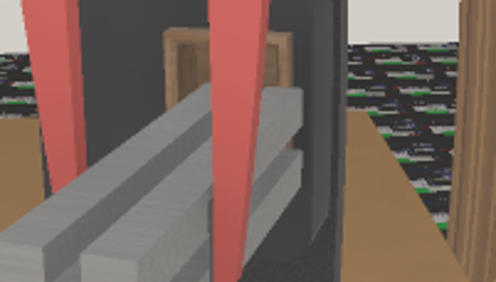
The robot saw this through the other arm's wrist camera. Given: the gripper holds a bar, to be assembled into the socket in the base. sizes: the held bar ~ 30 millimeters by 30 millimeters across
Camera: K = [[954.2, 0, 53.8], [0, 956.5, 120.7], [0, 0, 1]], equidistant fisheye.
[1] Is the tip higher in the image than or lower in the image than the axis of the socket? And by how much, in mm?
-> 9.9 mm lower
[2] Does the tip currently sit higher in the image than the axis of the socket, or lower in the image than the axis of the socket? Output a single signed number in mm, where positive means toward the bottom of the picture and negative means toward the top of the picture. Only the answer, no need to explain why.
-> 9.9
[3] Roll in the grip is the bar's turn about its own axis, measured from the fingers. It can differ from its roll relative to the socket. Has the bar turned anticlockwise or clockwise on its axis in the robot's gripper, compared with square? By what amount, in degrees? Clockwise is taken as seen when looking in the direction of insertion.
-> 0°
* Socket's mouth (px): [224, 97]
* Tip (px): [254, 133]
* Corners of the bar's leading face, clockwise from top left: [206, 82], [302, 88], [301, 185], [207, 176]
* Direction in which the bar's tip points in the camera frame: [0.46, -0.27, 0.84]
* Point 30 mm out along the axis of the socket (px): [191, 125]
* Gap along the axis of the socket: 0.2 mm
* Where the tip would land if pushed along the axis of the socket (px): [254, 133]
